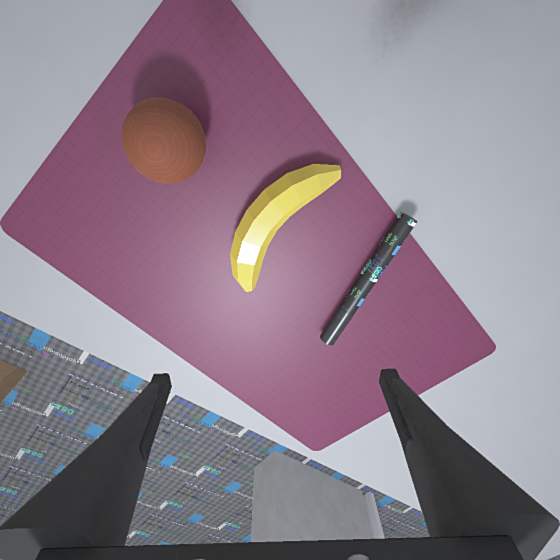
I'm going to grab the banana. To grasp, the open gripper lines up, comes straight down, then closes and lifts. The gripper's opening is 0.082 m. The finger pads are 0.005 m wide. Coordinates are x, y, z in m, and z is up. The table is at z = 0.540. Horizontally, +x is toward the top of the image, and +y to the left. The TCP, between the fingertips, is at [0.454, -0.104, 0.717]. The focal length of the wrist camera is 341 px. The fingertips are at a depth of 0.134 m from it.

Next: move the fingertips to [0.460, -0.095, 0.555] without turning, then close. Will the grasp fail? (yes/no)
yes
